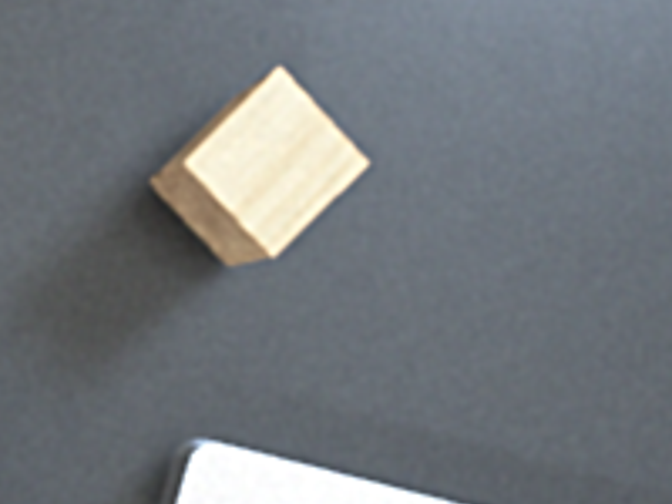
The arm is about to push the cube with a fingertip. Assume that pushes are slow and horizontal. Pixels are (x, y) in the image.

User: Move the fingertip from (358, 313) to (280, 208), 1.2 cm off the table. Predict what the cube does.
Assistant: It slides along with almost no turn.
